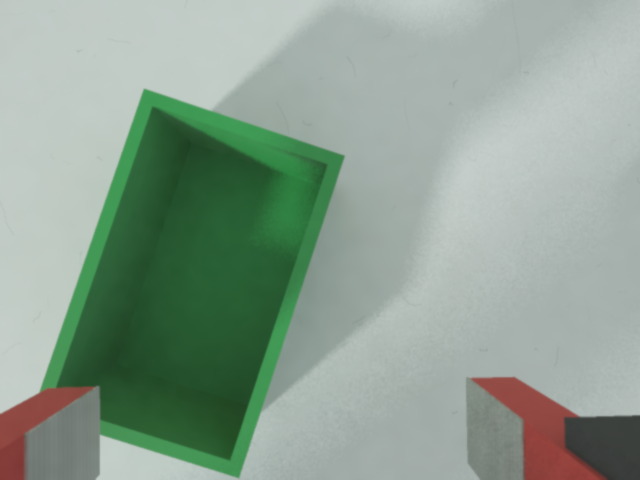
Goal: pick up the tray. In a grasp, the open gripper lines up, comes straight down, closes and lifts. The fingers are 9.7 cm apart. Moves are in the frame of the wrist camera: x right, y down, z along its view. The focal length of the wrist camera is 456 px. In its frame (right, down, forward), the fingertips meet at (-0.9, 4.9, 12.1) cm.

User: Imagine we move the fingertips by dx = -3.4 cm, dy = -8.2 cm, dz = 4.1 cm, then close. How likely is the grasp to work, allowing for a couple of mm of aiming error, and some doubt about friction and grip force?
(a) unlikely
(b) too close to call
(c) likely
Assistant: b
